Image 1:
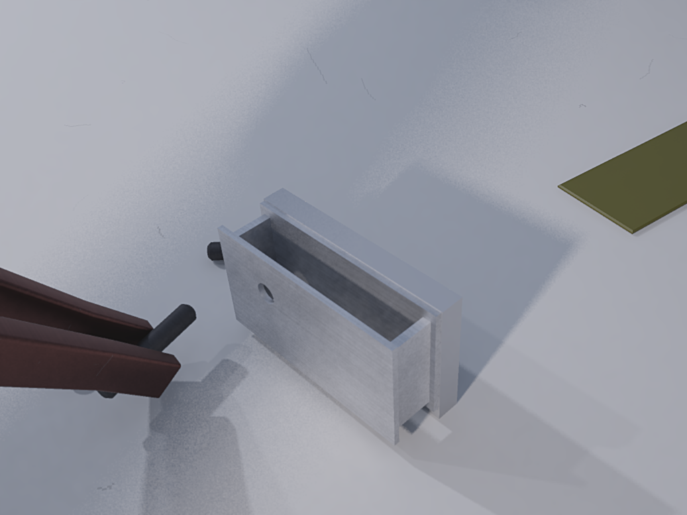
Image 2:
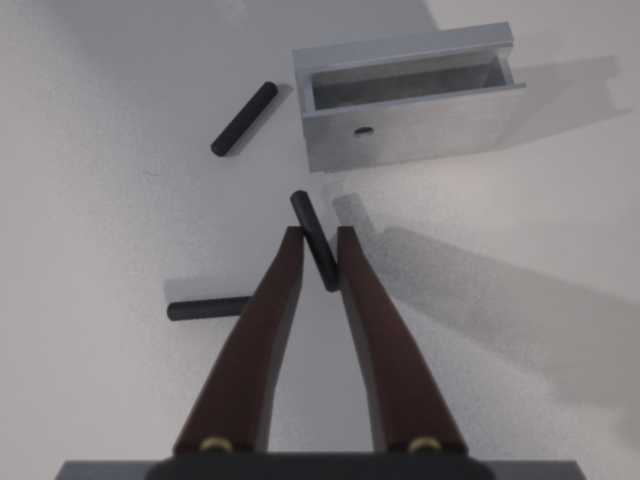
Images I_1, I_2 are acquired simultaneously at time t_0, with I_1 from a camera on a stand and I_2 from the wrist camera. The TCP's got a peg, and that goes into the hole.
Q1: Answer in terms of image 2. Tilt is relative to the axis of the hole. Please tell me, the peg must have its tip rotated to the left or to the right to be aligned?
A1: To the right.

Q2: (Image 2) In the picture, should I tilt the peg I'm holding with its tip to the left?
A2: No

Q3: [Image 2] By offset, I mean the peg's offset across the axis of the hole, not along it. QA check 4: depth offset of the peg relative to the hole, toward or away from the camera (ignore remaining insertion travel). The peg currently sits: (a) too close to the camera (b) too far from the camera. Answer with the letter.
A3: b

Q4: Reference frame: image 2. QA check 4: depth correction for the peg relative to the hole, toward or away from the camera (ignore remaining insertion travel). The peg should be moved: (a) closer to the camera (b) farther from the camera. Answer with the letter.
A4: a
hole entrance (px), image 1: (265, 293)
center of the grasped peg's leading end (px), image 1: (190, 310)
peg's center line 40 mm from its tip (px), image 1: (108, 385)
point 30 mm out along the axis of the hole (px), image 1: (191, 342)
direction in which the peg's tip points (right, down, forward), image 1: [0.54, -0.57, 0.62]
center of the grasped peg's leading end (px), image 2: (297, 193)
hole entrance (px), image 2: (363, 132)
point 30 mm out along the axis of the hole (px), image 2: (376, 204)
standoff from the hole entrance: 13.8 mm
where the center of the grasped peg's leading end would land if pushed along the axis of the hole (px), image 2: (293, 163)
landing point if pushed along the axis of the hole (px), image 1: (221, 290)
